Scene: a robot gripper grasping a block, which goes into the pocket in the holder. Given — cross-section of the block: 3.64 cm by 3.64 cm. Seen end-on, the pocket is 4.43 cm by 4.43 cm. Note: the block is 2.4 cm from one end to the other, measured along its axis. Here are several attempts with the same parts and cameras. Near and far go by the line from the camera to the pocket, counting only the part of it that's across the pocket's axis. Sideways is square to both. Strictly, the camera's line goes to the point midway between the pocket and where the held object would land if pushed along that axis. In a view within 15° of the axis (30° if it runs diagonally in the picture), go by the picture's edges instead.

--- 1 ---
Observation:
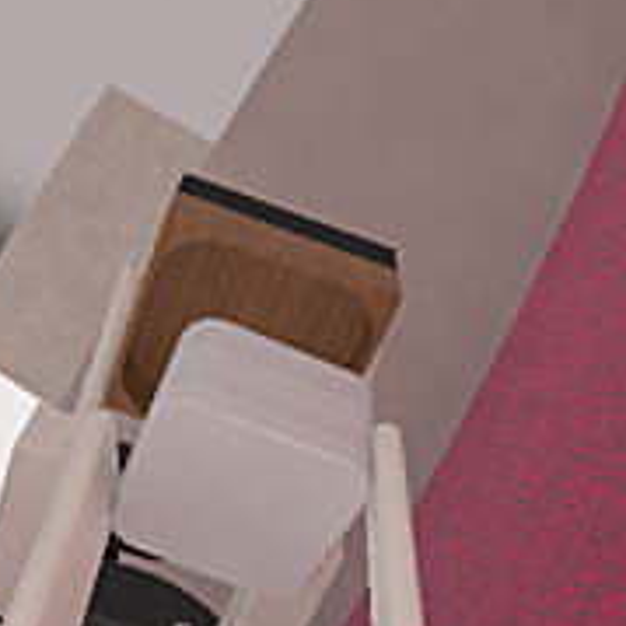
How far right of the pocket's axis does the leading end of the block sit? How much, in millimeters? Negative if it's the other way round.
4
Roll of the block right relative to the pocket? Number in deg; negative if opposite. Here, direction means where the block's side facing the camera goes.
2
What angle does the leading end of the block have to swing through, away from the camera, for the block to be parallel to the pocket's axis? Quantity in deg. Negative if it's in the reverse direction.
3
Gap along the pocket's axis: 18 mm

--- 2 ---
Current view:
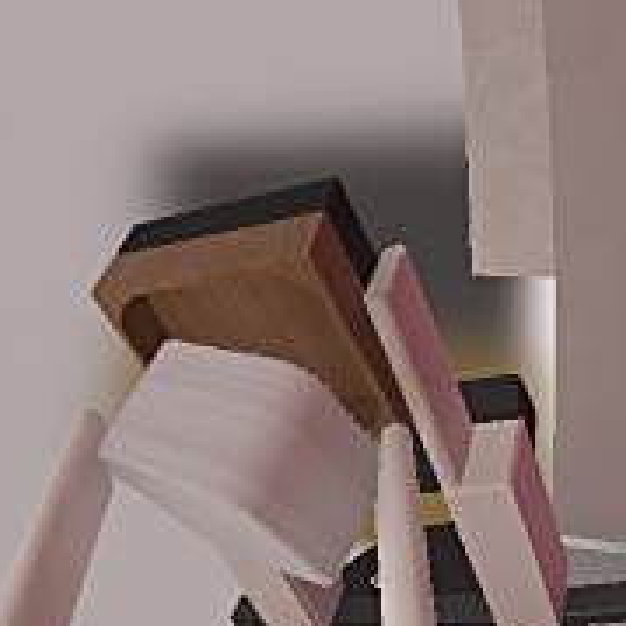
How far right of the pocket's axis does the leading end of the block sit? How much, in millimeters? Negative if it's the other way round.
8
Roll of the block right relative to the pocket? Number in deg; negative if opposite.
-1
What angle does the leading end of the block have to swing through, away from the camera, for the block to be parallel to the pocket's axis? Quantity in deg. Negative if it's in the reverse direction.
19
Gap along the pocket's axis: 12 mm

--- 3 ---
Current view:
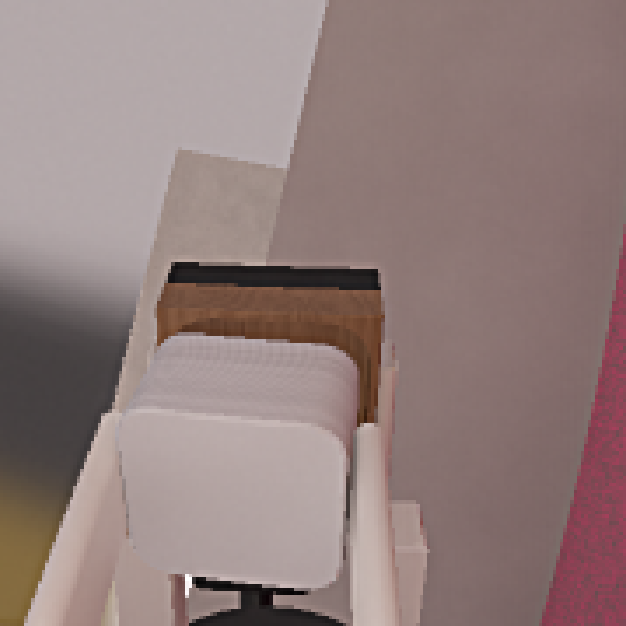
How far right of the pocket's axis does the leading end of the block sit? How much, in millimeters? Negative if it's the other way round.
-2
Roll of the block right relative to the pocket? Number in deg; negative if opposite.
-1
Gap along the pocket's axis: 29 mm

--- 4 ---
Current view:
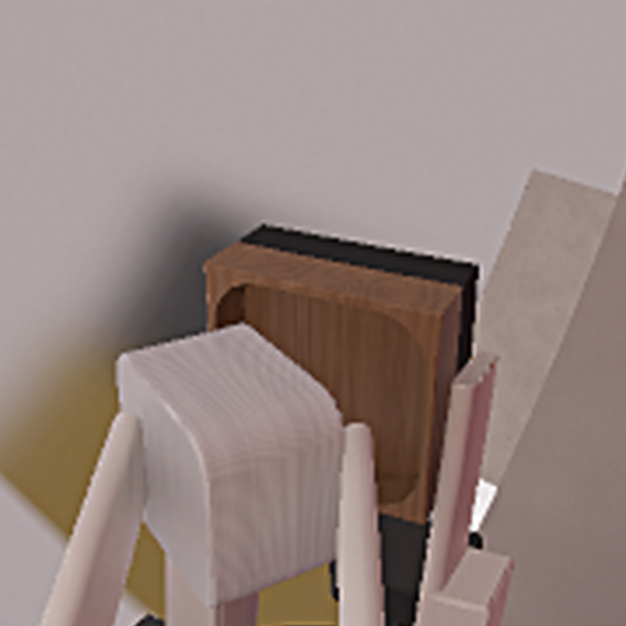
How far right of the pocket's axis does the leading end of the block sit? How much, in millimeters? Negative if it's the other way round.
1
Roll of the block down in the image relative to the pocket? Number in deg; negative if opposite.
0
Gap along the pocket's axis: 15 mm

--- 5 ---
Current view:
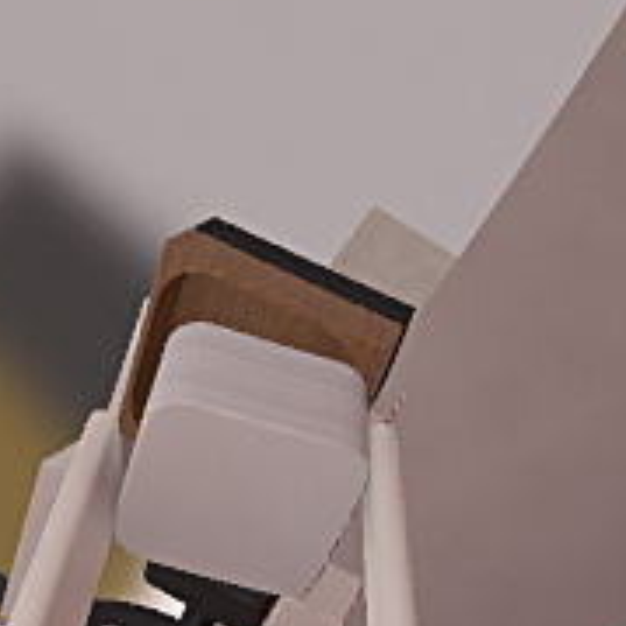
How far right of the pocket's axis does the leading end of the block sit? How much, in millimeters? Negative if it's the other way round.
5
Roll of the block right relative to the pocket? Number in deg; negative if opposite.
1
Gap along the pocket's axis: 12 mm

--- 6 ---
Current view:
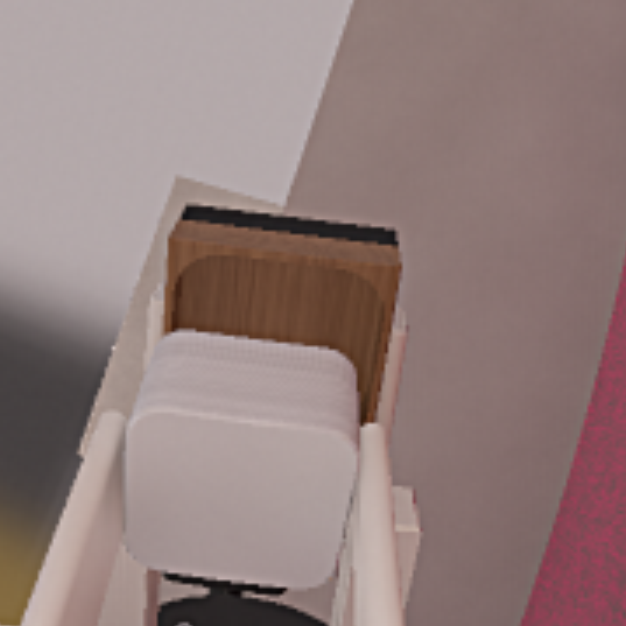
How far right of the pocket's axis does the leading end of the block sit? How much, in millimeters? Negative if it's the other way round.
-2
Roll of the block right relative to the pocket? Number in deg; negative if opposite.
1
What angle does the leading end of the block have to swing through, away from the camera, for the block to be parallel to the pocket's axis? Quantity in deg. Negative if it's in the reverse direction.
3
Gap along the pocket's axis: 28 mm

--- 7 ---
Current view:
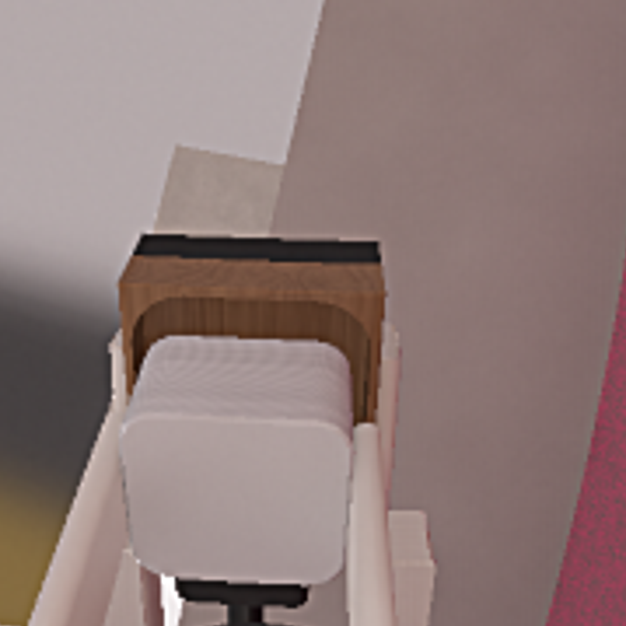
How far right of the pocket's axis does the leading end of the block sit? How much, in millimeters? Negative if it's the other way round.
0
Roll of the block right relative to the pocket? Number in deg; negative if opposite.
0
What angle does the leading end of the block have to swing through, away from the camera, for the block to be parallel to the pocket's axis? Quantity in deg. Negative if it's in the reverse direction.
0
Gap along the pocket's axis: 7 mm

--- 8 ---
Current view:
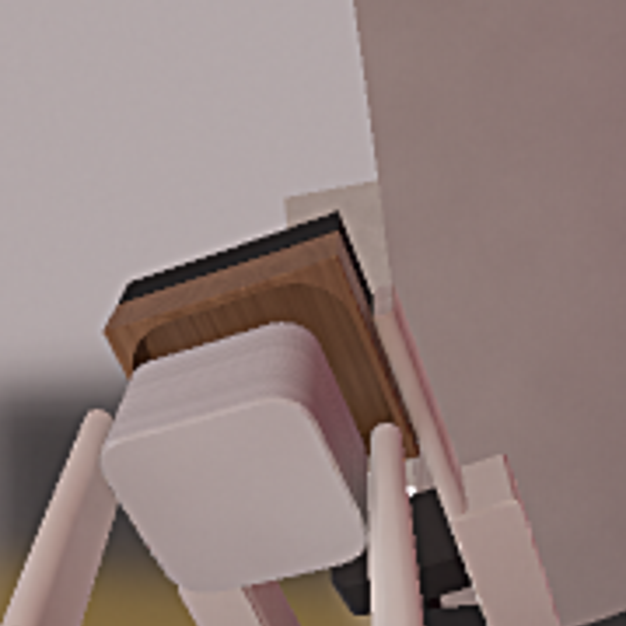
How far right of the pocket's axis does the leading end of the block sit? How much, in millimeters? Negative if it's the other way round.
-2
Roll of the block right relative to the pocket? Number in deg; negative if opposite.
0
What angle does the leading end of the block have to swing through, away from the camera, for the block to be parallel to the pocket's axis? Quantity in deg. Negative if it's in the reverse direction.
0
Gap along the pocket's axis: 10 mm
